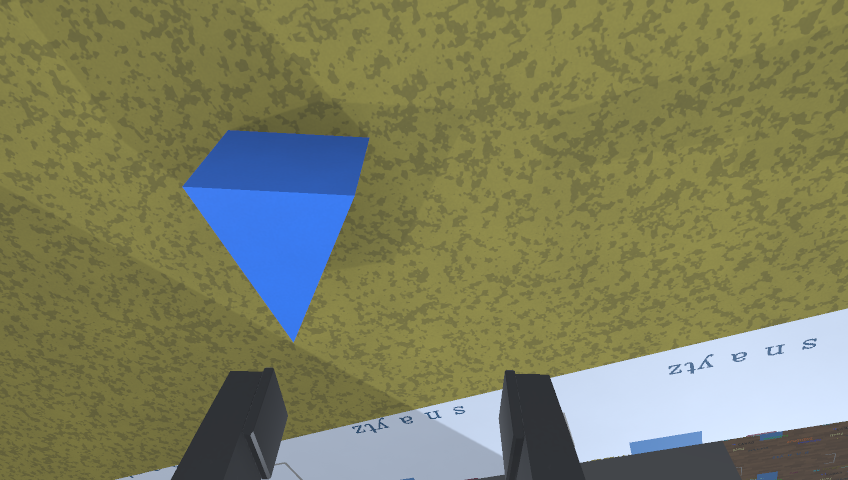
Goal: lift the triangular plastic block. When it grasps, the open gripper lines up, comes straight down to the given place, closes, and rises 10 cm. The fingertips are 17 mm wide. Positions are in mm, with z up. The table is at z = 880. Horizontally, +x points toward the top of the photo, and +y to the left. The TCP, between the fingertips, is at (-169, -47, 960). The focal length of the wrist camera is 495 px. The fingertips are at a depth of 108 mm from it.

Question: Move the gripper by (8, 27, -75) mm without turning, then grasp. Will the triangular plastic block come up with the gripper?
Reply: No

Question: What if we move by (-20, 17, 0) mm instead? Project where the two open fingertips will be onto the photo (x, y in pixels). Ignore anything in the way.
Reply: (227, 441) and (423, 444)

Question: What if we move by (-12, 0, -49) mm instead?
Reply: (328, 282) and (481, 282)

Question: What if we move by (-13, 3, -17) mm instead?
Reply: (295, 367) and (478, 369)

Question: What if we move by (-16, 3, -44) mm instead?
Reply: (316, 302) and (471, 303)

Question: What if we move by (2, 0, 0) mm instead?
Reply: (280, 384) and (502, 387)

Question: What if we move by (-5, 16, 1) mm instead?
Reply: (211, 410) and (425, 413)

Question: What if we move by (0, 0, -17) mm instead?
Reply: (300, 332) and (495, 334)
